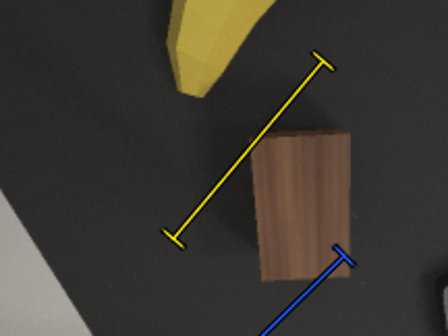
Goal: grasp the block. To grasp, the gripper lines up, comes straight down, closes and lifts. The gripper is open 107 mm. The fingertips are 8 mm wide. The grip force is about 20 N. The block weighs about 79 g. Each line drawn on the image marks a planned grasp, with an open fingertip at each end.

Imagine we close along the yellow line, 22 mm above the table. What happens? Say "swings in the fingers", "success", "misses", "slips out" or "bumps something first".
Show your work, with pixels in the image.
Open fingertips: (173, 238) and (323, 61)
Way in: clear.
The fingers overlap it by 28 mm from their tips.
They meet a corner or a slope.
That's too steep for friction to hold.
Answer: slips out
